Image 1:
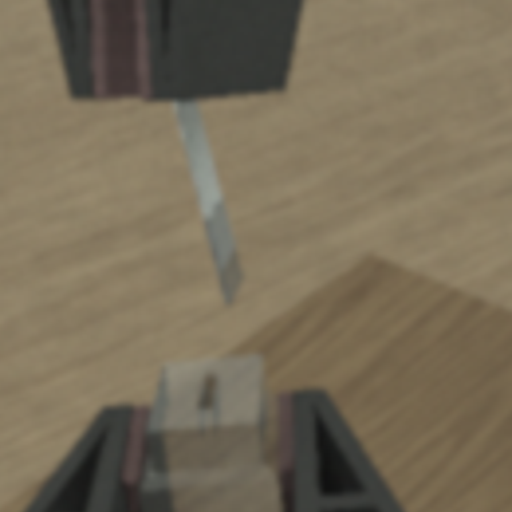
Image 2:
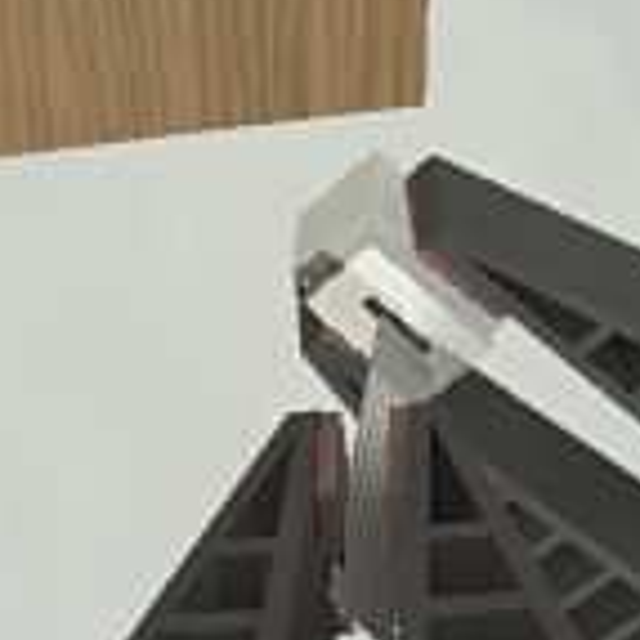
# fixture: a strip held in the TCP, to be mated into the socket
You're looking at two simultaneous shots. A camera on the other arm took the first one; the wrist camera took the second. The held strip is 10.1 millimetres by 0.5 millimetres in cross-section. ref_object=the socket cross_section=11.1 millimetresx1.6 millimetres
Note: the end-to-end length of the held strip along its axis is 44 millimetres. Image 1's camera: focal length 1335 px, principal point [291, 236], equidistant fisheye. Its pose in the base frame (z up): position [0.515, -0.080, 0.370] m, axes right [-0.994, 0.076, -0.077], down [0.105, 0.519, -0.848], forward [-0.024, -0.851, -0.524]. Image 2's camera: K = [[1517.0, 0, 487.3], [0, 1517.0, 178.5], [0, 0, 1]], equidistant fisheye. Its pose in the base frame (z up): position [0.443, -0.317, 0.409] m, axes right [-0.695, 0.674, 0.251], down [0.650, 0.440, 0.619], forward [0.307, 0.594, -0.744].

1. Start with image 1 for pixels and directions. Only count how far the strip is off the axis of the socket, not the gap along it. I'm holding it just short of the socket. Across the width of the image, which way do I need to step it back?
To the left.
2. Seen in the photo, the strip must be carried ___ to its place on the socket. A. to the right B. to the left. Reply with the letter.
B
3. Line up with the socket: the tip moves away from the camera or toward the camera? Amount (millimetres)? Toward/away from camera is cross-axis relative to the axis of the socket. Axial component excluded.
toward, 2.3 mm
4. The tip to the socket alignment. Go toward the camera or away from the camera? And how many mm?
toward, 2.3 mm
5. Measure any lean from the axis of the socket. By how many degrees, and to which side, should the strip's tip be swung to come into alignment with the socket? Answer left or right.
8.2 degrees, left
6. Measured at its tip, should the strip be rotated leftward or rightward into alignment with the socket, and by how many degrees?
Leftward, 8.2°
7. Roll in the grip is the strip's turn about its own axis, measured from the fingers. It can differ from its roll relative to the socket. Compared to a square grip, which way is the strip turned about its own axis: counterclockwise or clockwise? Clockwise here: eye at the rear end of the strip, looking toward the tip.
counterclockwise
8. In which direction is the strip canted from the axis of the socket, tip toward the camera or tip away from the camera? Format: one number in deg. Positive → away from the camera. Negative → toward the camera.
-0.8
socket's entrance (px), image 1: [207, 390]
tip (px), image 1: [235, 291]
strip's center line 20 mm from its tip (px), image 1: [191, 124]
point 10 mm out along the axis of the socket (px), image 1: [197, 308]
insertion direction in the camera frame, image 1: [0.10, 0.96, 0.25]
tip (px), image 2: [406, 341]
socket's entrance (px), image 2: [398, 326]
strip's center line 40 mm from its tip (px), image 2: [365, 593]
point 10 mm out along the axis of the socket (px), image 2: [397, 371]
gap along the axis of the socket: 10.8 mm
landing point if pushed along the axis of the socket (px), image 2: [407, 294]
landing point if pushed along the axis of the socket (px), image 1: [245, 379]
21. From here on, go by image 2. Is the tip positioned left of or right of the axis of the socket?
right
